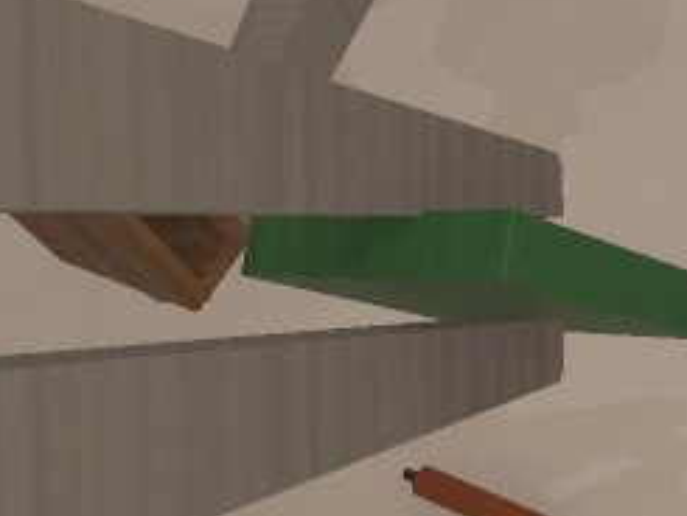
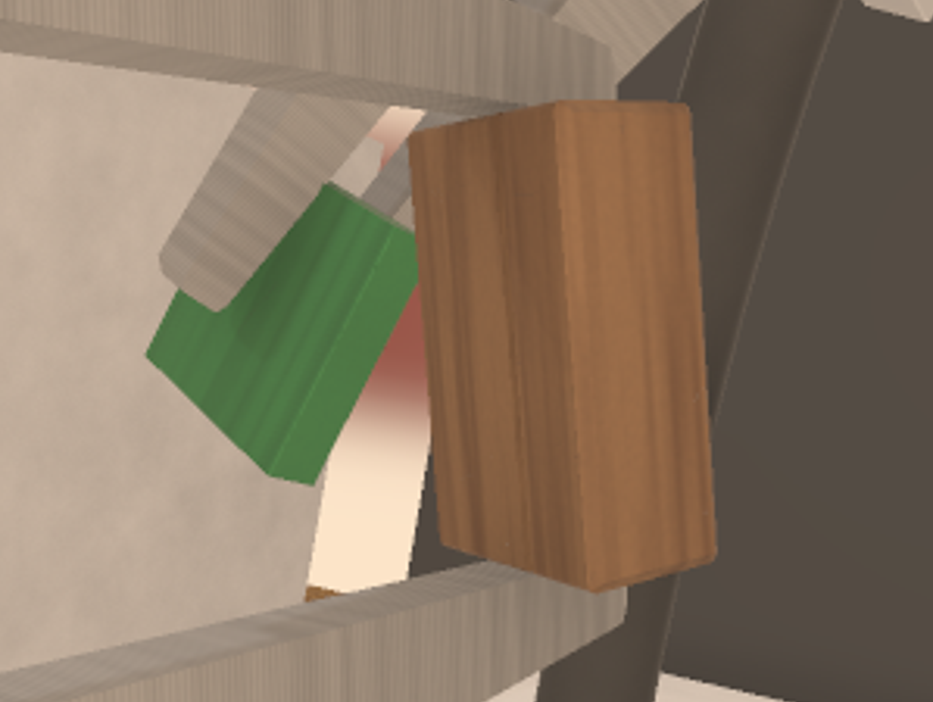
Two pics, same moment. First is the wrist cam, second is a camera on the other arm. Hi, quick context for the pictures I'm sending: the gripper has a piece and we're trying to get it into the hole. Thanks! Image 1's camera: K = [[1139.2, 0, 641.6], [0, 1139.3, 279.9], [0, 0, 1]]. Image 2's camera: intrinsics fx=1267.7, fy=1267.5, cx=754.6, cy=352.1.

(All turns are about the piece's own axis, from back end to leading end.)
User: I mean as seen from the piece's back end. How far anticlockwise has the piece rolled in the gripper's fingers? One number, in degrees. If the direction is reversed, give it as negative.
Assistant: -13
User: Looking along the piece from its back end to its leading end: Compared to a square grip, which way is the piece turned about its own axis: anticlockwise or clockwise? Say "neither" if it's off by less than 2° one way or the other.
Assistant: Clockwise
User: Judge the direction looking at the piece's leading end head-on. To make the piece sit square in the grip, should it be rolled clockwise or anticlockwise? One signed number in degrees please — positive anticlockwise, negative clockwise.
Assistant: -13
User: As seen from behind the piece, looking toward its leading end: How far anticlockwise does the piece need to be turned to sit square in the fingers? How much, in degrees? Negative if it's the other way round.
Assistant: 13
